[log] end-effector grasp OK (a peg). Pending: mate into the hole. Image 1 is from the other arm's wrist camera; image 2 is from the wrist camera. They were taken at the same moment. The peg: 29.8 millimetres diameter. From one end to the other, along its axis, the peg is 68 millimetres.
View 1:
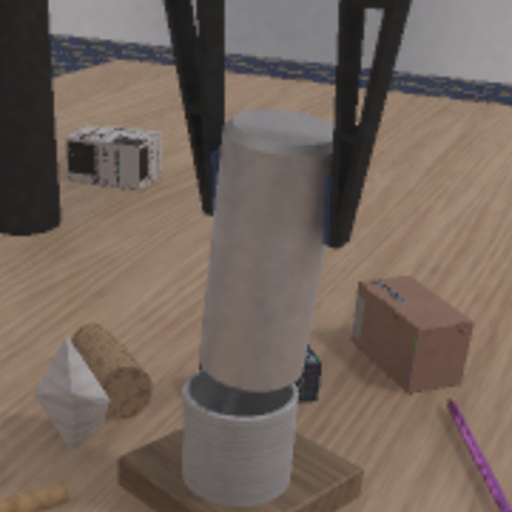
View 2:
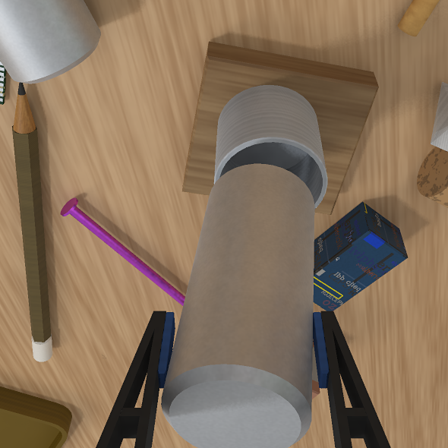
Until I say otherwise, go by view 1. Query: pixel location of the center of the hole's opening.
(240, 388)
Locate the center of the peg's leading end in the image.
(250, 366)
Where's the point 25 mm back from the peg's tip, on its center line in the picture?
(261, 288)
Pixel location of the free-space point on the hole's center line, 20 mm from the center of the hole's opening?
(243, 326)
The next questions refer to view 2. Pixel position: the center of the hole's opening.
(270, 185)
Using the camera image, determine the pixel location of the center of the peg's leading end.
(261, 202)
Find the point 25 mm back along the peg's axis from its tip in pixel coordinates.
(254, 265)
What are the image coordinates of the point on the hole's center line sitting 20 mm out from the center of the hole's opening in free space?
(273, 231)
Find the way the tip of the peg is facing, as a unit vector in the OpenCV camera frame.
[0.10, -0.57, 0.82]
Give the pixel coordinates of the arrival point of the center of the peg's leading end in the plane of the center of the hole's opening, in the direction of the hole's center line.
(261, 184)
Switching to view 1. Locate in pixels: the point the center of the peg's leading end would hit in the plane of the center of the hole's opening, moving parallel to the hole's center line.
(248, 392)
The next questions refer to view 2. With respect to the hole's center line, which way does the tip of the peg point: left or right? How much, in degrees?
6 deg right
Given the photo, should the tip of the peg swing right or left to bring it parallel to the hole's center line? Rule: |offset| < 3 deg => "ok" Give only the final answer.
Left
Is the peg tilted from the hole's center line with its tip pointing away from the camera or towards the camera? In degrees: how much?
1 deg away
